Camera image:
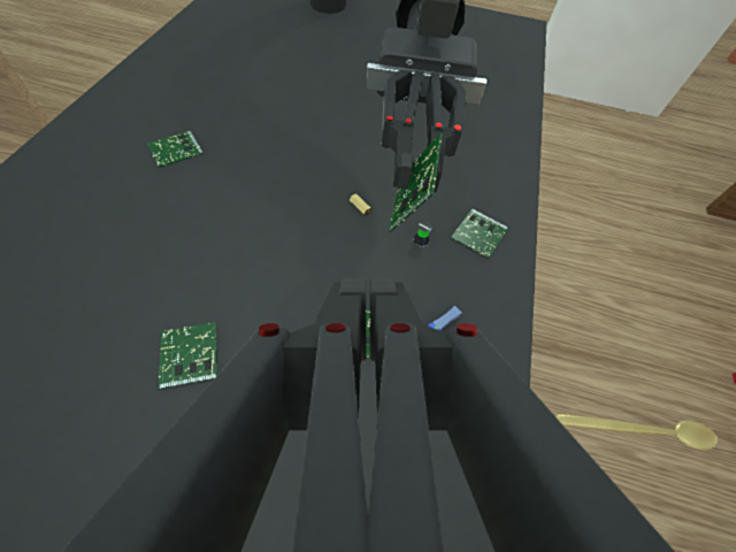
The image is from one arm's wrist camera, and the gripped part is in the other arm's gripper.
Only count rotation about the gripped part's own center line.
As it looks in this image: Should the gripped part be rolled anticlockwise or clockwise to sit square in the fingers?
Anticlockwise
